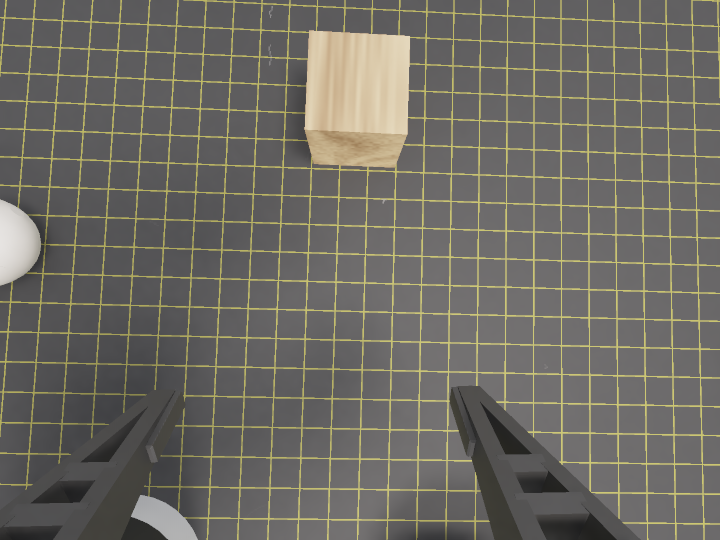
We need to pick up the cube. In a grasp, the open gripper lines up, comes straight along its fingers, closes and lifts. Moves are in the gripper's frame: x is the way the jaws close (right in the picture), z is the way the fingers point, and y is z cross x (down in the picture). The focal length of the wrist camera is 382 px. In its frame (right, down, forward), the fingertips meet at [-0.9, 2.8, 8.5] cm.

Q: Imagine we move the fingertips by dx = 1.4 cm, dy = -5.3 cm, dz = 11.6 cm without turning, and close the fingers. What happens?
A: It's held firmly, and lifts cleanly.

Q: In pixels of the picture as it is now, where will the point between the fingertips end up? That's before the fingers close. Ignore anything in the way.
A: [364, 104]

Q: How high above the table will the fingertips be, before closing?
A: 1.5 cm

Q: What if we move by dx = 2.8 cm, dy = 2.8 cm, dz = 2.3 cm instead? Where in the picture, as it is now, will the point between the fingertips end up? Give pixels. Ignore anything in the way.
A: [417, 407]

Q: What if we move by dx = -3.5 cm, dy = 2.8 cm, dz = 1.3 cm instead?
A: [201, 435]

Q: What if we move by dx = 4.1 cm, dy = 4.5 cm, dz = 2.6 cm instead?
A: [450, 436]

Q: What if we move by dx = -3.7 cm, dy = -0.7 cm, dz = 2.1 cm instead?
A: [179, 316]
